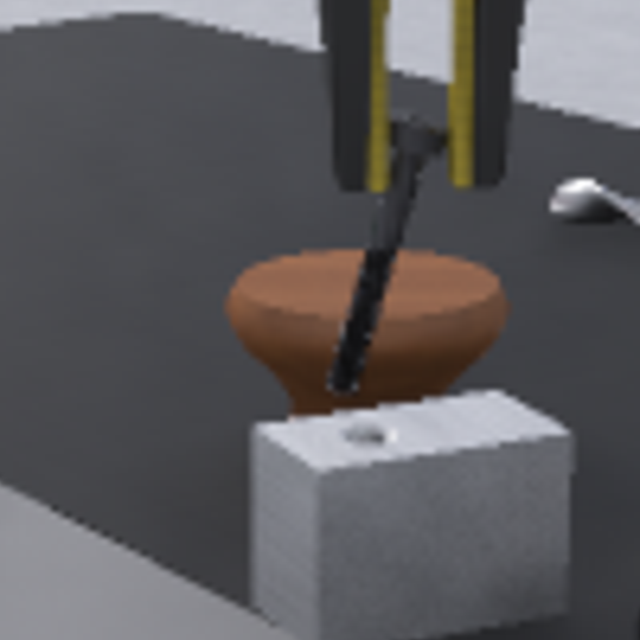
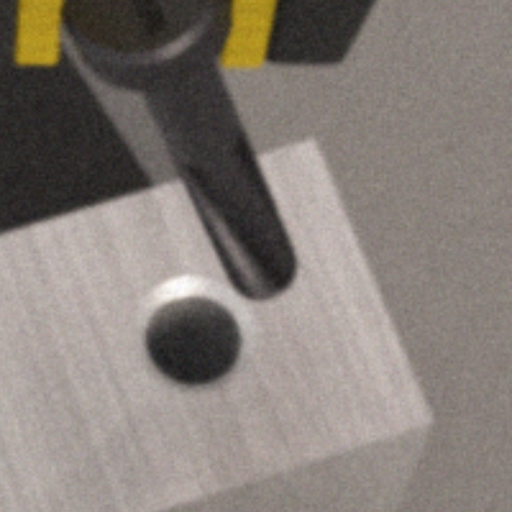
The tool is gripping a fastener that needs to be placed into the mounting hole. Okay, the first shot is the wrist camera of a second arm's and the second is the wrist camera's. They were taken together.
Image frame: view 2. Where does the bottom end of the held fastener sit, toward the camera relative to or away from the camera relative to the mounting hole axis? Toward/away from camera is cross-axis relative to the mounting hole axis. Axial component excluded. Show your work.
View 2: tip at [263, 269], mounting hole at [194, 334]
View 1: tip at [341, 389], mounting hole at [367, 435]
Let g be the gap along the axis, d the offset away from view 2's camera, and s the offset to the right in view 2
s ≈ 2.9 mm
In view 2 it looks 4.3 mm out along the axis: 0.38 g + 0.93 d - 0.02 s = 4.3
In view 1 it looks 5.4 mm out along the axis: 0.95 g - 0.31 d + 0.03 s = 5.4
Solving: g = 6.3 mm, d = 2.1 mm
=> Away
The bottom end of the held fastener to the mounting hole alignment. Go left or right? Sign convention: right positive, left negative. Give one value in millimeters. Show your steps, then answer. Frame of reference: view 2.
Tip at [263, 269], mounting hole at [194, 334]
Gap along the axis ≈ 6.3 mm
Pushed straight in, it lands at [252, 312]
Its miss has a component of 51.6 px right
Scale that way ≈ 17.85 px/mm
Offset = 51.6 / 17.85 = 2.9 mm
=> -2.9
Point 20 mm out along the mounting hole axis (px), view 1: [368, 272]
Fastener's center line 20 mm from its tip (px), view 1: [388, 228]
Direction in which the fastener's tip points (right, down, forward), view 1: [-0.25, 0.91, 0.32]
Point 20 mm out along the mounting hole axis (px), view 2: [225, 187]
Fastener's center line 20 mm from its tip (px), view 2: [193, 110]
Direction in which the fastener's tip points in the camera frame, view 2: [0.26, 0.39, 0.89]
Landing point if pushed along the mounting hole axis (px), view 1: [340, 439]
